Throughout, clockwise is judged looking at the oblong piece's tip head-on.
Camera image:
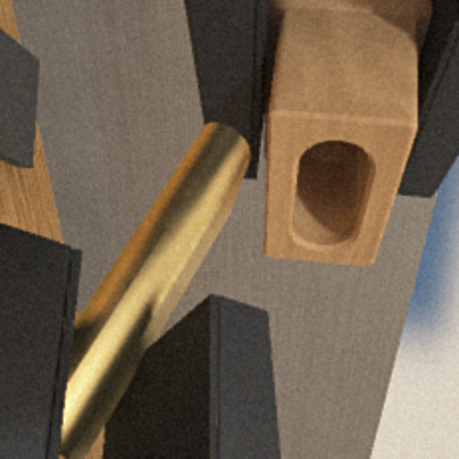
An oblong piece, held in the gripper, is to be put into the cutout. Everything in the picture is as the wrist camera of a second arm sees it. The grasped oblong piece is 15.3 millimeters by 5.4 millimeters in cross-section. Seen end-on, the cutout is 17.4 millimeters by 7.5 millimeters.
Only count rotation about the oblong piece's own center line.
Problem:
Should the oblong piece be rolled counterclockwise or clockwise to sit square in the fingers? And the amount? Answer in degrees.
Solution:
23° counterclockwise
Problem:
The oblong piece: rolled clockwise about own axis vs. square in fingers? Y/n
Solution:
yes
